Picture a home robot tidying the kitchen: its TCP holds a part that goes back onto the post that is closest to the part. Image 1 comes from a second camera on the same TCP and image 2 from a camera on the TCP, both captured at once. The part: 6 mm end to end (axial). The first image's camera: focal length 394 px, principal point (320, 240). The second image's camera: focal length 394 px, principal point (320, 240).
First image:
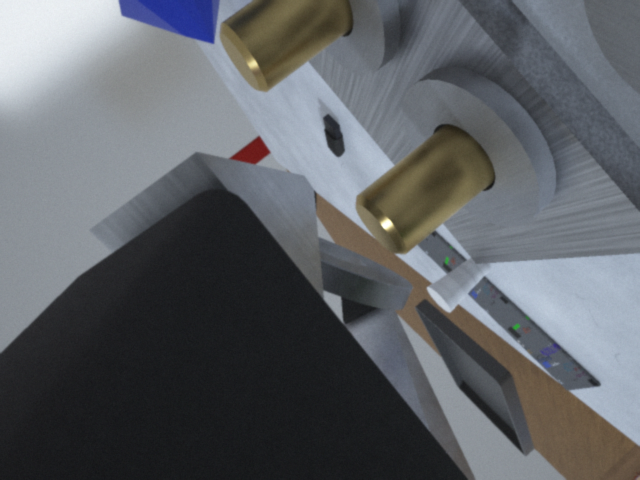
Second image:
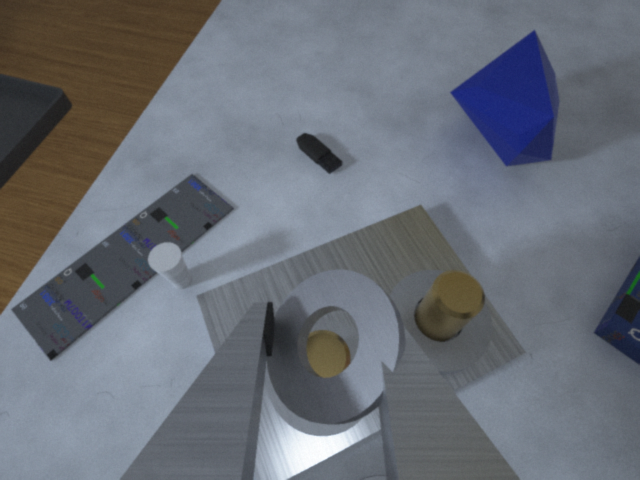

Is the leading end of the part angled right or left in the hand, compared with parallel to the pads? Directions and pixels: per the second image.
Right
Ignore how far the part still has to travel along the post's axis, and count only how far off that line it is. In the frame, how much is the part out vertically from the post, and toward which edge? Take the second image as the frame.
1.0 mm, toward the top edge
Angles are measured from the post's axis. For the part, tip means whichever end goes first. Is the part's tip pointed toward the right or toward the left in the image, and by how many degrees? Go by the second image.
Toward the right, 31°
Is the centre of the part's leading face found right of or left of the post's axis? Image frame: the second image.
Right
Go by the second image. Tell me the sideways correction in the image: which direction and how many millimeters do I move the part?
Left, 4.7 mm
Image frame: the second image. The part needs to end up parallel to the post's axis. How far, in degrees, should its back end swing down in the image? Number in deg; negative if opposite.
-1
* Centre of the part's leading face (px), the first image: (326, 248)
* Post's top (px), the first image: (375, 229)
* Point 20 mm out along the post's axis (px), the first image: (324, 270)
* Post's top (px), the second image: (322, 356)
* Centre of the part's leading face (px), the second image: (335, 344)
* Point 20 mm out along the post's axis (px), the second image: (322, 343)
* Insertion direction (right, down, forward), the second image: [0.00, 0.49, 0.87]
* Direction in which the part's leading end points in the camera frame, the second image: [0.51, 0.40, 0.76]
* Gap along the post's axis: 15.3 mm
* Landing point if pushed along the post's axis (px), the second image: (334, 353)
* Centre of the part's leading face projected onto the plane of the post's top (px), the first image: (366, 216)
